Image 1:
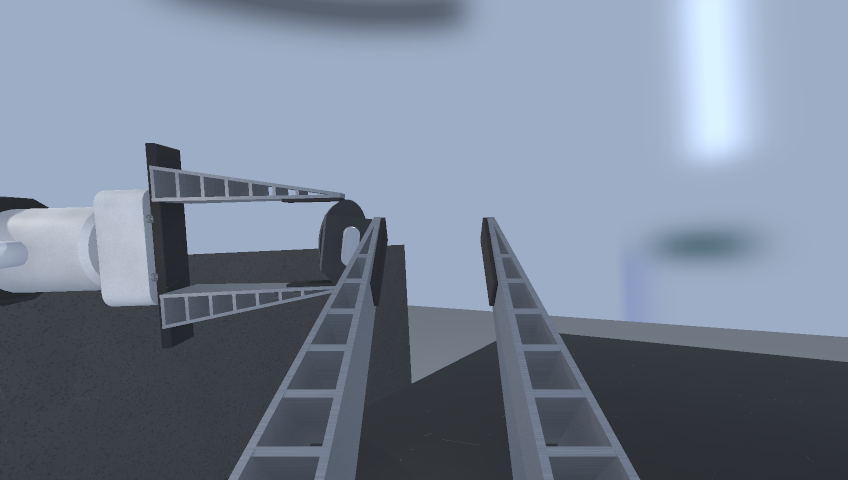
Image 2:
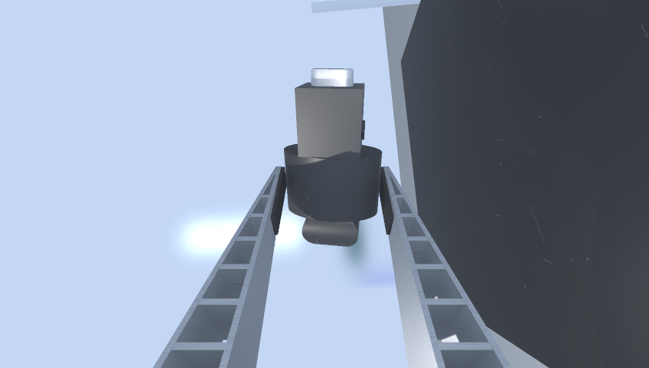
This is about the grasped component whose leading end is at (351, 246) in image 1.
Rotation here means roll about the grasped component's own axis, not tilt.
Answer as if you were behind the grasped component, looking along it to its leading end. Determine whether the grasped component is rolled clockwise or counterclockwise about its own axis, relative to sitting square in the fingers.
counterclockwise
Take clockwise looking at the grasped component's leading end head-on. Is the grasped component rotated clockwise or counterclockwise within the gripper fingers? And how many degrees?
clockwise, 8°
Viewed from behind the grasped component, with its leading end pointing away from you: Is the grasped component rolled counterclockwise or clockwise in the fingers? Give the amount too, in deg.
counterclockwise, 8°
